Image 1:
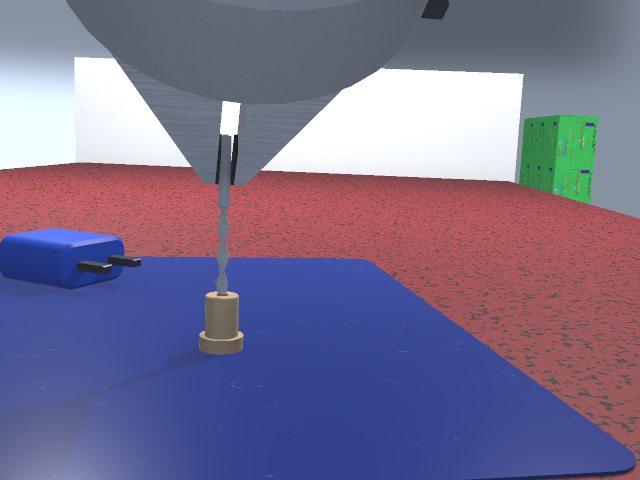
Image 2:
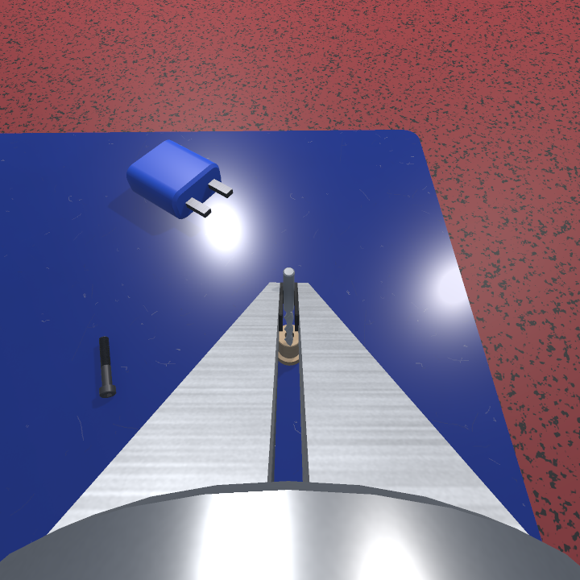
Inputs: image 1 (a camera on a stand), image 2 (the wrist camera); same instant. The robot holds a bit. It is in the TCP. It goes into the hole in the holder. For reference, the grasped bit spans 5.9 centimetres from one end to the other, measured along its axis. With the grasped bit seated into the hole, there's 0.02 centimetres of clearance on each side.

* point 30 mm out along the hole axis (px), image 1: (223, 216)
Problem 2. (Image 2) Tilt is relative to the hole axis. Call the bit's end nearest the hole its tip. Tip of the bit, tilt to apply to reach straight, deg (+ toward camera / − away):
-2°
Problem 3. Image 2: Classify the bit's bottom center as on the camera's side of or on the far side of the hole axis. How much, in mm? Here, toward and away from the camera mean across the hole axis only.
5 mm to the camera's side
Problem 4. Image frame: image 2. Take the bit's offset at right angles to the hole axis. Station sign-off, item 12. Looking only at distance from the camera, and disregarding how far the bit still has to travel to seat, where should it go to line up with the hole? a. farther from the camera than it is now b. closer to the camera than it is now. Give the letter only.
a
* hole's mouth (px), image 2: (289, 335)
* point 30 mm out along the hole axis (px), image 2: (289, 306)
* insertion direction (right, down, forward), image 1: [-0.04, 0.99, 0.15]
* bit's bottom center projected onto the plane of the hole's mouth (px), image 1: (221, 297)
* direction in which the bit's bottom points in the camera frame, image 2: [0.00, 0.56, 0.83]
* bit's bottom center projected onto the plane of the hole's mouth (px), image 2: (288, 343)
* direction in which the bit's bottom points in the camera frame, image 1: [-0.04, 0.99, 0.11]
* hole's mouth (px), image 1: (222, 294)
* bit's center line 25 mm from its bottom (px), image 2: (288, 317)
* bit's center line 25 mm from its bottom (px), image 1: (223, 226)
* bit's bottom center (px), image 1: (221, 293)
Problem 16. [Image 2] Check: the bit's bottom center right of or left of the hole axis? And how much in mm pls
0 mm
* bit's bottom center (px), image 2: (288, 342)
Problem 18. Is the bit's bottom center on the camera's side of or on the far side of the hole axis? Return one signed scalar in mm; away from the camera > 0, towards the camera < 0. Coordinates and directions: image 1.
-5
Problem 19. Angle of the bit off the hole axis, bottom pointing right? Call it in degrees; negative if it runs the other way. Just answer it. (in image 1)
0
